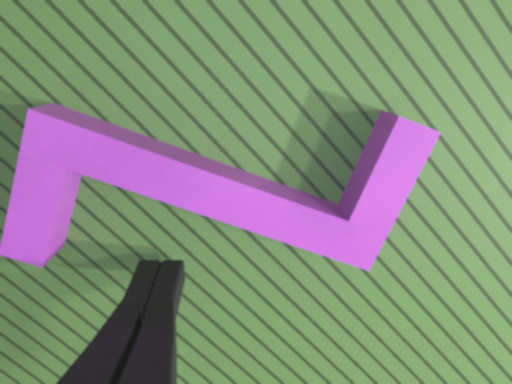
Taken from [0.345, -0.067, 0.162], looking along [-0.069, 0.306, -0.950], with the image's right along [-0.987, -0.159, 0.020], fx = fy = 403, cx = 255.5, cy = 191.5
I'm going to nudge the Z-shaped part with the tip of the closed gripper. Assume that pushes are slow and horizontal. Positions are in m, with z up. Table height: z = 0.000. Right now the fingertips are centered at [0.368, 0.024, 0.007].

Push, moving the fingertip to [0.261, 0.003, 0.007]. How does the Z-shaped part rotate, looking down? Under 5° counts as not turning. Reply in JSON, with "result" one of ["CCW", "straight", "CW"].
{"result": "straight"}

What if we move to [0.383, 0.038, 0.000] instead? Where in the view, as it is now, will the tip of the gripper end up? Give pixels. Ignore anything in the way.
[129, 285]
